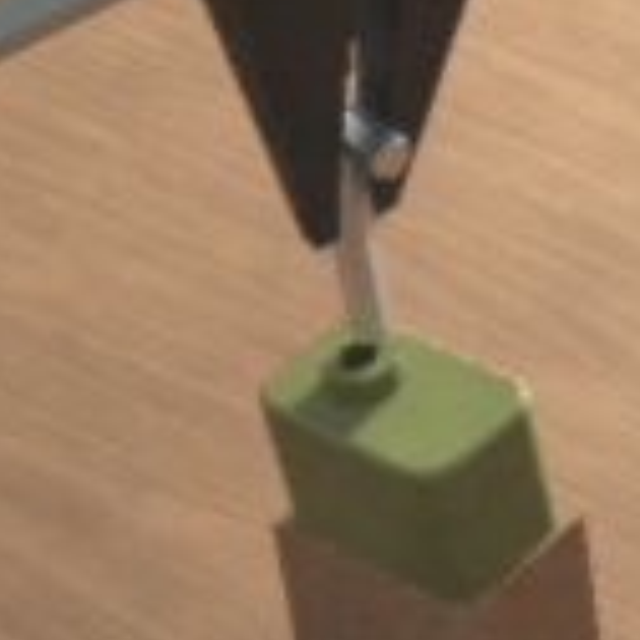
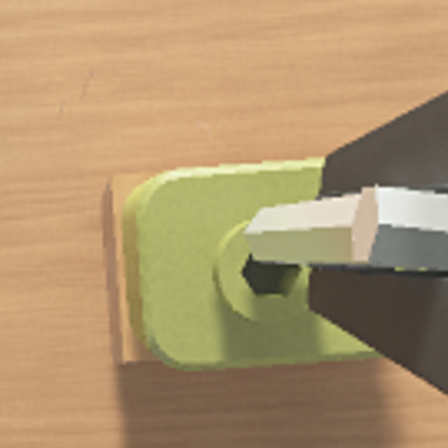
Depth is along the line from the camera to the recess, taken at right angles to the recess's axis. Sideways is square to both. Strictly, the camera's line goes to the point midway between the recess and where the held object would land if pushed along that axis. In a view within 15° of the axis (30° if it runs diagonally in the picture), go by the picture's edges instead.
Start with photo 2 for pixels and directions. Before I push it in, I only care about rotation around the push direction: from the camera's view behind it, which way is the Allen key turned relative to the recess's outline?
Clockwise
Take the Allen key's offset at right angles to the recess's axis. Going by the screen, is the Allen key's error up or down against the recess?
The error is up on the screen.
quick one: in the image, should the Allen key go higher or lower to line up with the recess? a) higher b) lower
b
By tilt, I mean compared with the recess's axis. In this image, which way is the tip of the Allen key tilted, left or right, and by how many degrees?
Left, 4 degrees
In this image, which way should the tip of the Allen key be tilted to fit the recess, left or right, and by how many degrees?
Right, 4 degrees
